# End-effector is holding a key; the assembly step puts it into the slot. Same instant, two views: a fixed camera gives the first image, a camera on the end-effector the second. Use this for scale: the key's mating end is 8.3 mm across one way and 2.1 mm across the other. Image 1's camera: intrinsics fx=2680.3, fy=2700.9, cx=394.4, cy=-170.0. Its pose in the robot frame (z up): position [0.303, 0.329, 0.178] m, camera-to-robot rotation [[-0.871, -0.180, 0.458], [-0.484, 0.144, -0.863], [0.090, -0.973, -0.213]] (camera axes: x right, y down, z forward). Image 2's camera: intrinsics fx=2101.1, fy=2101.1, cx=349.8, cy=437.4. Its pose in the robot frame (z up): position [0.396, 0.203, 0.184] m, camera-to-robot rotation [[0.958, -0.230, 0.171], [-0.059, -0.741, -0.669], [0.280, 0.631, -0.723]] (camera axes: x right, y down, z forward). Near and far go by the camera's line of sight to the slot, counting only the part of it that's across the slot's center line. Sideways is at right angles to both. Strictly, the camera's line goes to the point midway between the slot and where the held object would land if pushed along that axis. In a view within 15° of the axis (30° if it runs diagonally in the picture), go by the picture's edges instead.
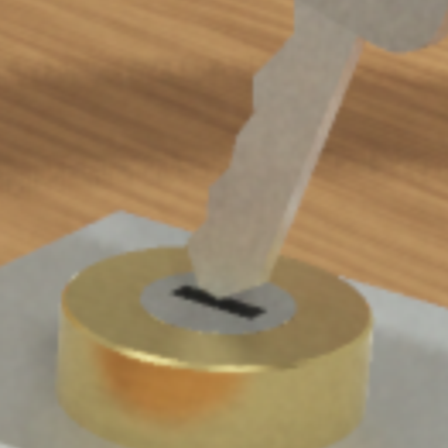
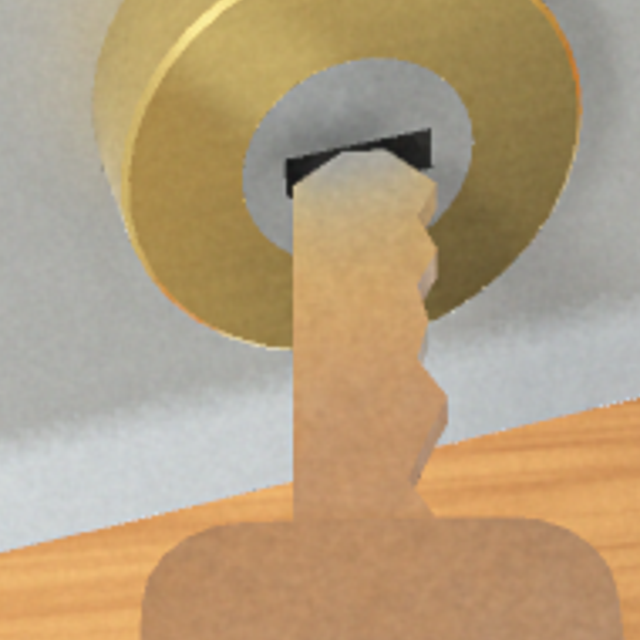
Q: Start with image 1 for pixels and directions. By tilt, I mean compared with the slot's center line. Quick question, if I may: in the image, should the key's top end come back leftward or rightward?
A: It should come back 16° leftward.

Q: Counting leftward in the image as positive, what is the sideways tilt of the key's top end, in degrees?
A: -16°
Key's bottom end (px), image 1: (214, 289)
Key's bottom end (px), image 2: (364, 164)
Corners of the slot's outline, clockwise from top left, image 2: (283, 159), (430, 127), (431, 167), (287, 199)
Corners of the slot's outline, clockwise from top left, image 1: (168, 294), (185, 285), (268, 310), (252, 320)
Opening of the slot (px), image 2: (358, 163)
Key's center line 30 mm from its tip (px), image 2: (378, 560)
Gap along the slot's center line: 2 mm
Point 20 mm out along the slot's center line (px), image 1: (235, 92)
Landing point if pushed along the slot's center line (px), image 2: (357, 150)

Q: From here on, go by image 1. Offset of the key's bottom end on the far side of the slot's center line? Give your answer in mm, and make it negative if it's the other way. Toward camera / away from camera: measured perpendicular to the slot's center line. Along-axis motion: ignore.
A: -1
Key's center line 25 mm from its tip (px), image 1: (312, 46)
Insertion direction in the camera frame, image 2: [-0.28, -0.63, 0.72]

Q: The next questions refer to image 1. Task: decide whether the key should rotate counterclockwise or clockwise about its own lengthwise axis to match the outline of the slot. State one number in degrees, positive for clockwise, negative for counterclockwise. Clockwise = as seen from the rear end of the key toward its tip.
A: -2
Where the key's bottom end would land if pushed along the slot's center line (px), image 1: (213, 305)
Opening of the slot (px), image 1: (218, 302)

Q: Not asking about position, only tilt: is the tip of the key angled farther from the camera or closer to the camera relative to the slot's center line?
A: Farther

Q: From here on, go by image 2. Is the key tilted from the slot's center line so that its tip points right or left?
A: Right

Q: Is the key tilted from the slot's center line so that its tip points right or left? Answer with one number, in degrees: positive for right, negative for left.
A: 16
